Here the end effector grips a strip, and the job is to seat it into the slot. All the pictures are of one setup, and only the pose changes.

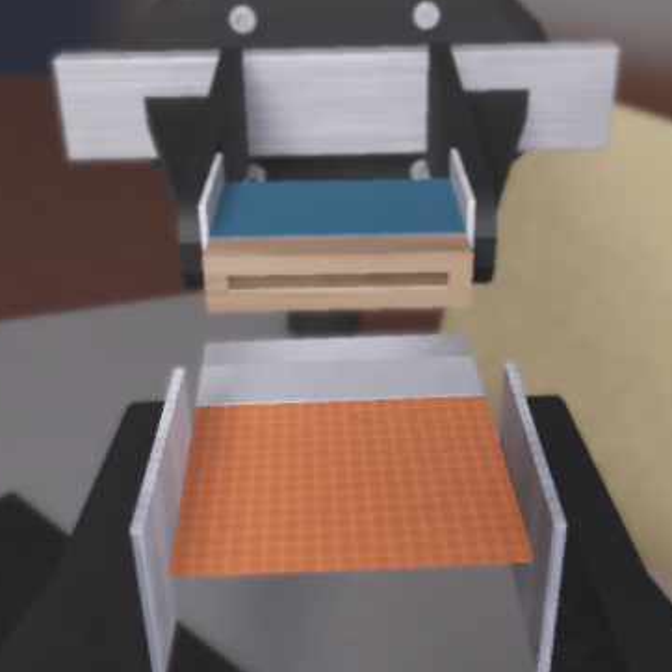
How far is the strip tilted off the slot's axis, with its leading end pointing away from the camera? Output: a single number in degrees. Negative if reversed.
0

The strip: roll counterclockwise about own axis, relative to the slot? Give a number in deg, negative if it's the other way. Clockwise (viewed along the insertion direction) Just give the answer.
0

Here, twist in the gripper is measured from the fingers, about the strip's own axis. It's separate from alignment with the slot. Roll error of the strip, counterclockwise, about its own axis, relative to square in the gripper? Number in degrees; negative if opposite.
0

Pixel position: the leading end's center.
(336, 342)

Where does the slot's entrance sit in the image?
(338, 282)

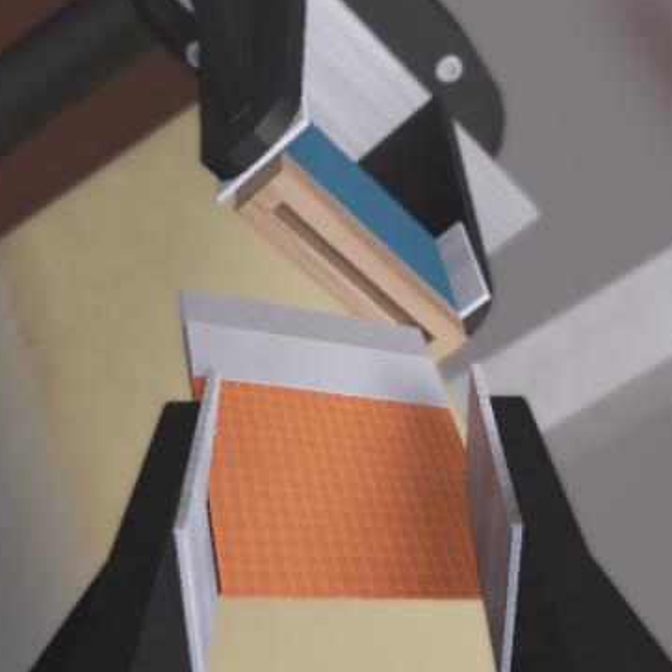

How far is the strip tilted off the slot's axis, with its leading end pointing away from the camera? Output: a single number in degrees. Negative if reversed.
-13

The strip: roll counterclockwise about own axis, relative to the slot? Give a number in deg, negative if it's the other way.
23

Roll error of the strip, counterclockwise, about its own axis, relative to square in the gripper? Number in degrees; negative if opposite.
-27

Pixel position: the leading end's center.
(306, 313)

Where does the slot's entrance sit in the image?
(357, 279)

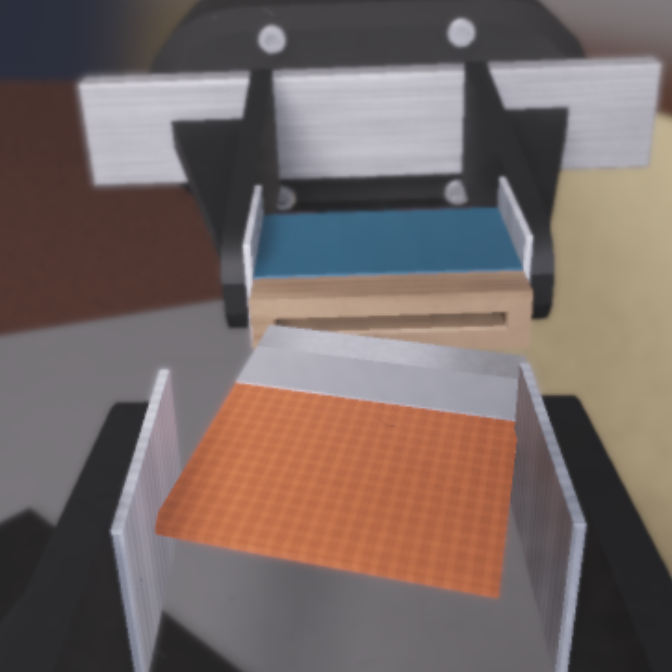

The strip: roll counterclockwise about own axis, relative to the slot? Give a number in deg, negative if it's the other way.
-1

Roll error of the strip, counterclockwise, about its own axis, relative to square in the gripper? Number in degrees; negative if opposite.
0

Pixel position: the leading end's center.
(393, 344)

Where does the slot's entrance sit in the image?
(390, 324)

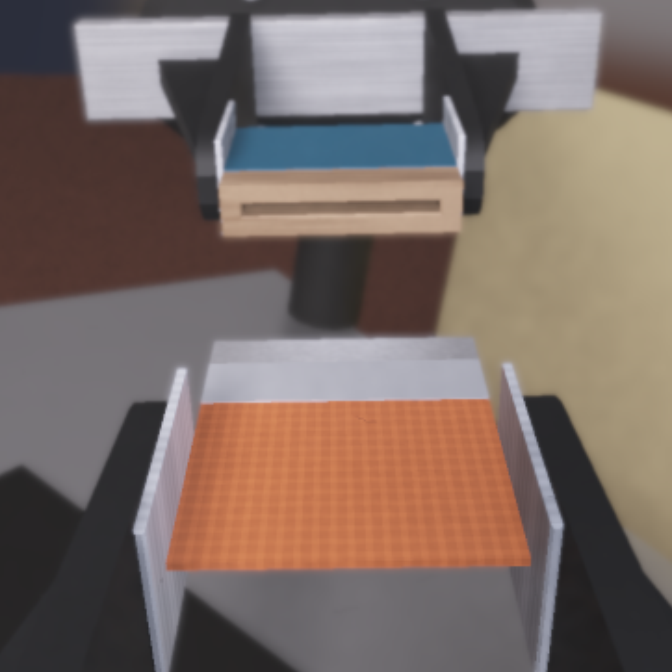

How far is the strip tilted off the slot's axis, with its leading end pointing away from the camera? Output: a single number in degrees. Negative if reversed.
0

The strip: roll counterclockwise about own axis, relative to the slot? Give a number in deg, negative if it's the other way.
0

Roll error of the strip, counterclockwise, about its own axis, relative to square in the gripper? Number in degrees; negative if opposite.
0

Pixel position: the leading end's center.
(343, 343)

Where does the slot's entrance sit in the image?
(341, 209)

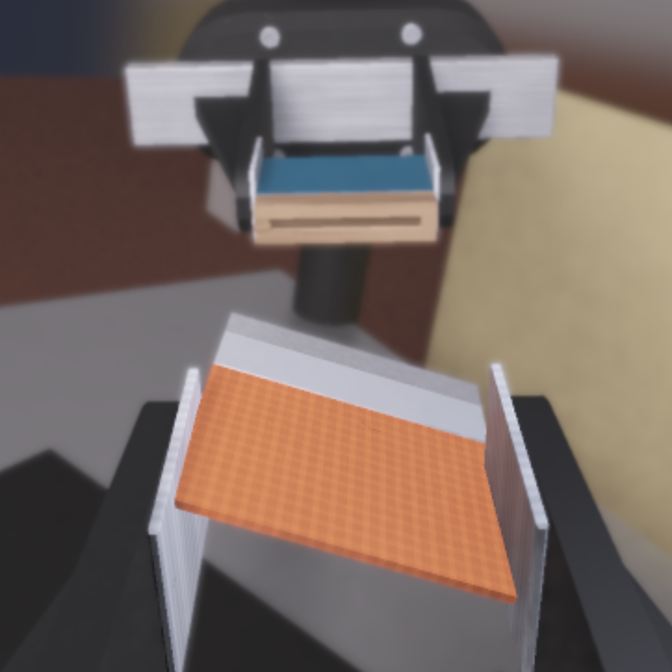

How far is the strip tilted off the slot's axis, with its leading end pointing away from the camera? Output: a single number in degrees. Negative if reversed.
5

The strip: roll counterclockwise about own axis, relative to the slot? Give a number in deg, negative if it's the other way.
-18

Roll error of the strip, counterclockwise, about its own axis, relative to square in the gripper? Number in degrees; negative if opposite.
-18

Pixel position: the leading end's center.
(353, 353)

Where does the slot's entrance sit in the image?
(345, 223)

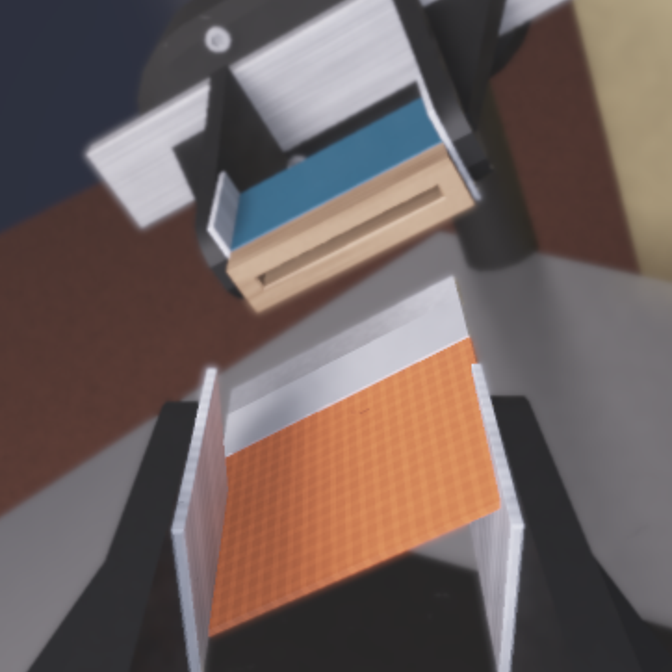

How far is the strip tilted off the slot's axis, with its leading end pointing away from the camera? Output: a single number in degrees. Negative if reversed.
0

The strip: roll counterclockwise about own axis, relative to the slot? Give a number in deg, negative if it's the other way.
2

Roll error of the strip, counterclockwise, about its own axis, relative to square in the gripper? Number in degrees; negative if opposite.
30

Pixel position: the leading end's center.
(341, 338)

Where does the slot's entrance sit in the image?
(348, 238)

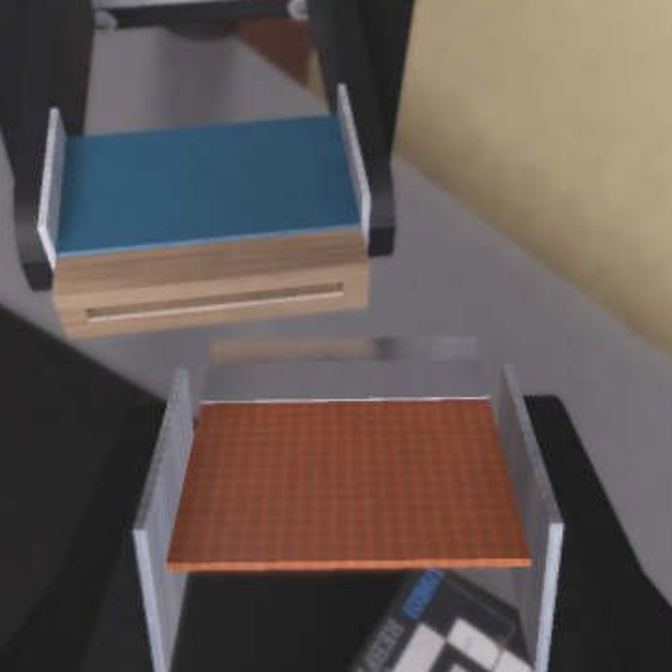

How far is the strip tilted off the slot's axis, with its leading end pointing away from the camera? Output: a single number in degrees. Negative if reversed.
24

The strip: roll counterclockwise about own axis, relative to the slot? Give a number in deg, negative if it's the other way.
0

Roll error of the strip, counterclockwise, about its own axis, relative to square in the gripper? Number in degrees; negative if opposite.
0

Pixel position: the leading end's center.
(343, 343)

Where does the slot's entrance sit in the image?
(216, 302)

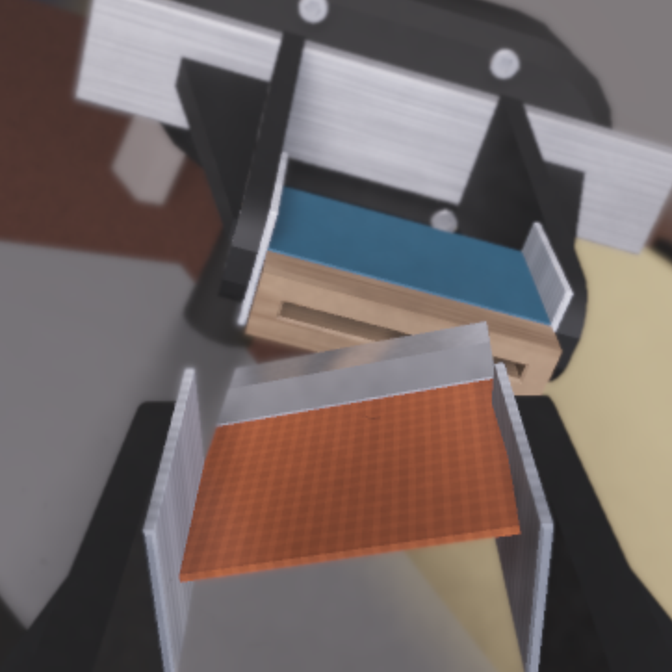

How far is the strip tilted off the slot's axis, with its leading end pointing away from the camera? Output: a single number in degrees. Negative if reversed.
3

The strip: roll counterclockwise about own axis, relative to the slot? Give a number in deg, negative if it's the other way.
31

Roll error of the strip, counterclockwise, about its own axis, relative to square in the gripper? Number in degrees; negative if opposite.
13

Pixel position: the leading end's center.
(359, 350)

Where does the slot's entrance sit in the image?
(403, 342)
